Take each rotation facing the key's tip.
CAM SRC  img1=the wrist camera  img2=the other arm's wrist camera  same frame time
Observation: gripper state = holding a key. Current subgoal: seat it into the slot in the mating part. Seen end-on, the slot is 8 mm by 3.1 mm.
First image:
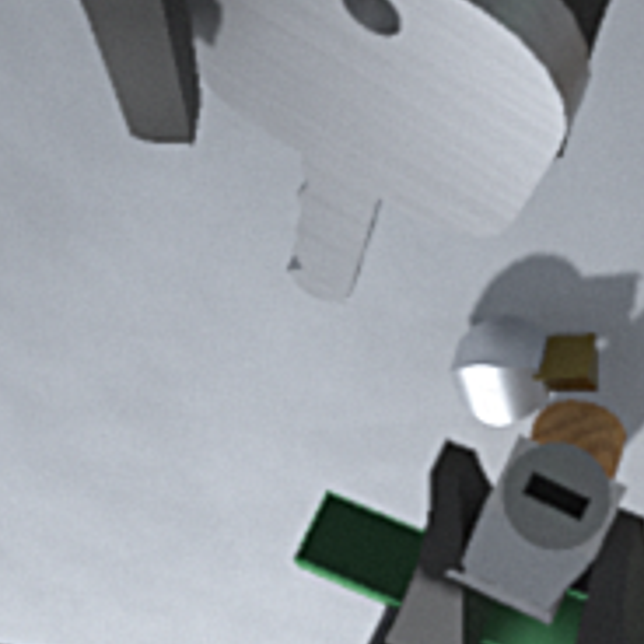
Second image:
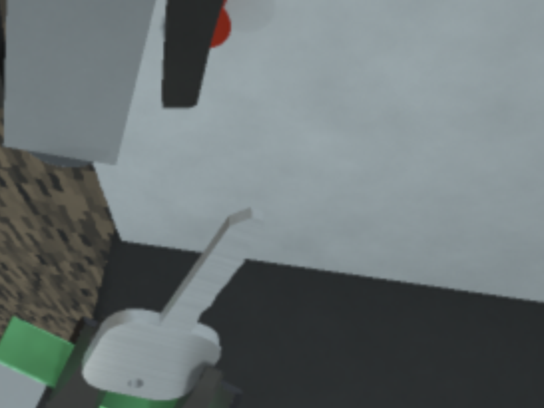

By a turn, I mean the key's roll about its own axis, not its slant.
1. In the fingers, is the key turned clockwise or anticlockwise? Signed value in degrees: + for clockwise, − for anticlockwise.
-23
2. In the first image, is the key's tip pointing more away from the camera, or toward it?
away
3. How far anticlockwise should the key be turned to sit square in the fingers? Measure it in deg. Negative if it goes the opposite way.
-23
